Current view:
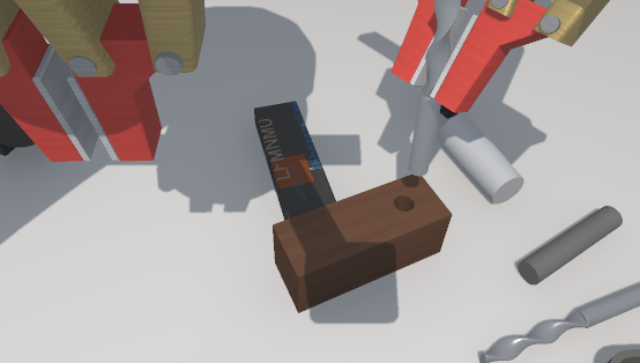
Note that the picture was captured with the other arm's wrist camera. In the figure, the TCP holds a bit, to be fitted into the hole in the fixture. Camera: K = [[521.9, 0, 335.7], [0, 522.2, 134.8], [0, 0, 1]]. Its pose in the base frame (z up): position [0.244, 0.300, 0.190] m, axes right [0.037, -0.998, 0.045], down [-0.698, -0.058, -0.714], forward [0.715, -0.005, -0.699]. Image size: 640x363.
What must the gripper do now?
Tilt the bit's upper end 2° right, pivoting on its bottom. Shift the bit 0.24 cm left and 0.30 cm away from the camera. Then slide it straight in.

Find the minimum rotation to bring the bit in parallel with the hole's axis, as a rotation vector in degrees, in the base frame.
[2, 0, 0]

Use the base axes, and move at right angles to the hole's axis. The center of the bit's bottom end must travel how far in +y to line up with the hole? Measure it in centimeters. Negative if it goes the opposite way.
0.16

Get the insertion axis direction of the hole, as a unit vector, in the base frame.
[0.00, 0.00, -1.00]

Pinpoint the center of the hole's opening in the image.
[404, 202]

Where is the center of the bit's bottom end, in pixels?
[417, 170]

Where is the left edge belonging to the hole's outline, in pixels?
[394, 199]

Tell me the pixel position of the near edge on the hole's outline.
[402, 209]

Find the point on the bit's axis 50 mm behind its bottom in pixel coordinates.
[437, 56]

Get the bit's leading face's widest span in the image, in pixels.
16 px

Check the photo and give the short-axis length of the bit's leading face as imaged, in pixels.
12 px

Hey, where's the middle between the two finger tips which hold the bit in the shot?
[428, 91]

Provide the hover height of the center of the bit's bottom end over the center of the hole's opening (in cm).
2.32 cm

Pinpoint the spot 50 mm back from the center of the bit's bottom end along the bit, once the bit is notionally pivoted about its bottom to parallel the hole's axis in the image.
[444, 57]

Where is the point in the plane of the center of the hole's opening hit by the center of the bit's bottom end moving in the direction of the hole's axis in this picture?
[408, 209]

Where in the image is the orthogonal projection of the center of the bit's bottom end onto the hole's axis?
[412, 162]
